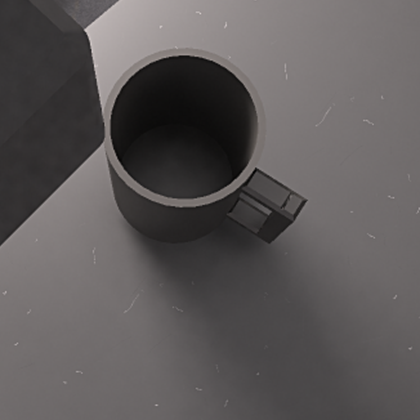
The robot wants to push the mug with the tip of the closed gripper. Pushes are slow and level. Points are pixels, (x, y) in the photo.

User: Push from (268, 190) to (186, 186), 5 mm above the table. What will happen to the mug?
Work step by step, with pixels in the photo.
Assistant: In the photo, it goes mostly left.
The center of mass is at (188, 167). Projected to the push's height, it's at (184, 185).
The push's line passes through the center of mass.
Pushing left, through the center of mass, slides it with almost no turn.
Answer: It slides along with almost no turn.
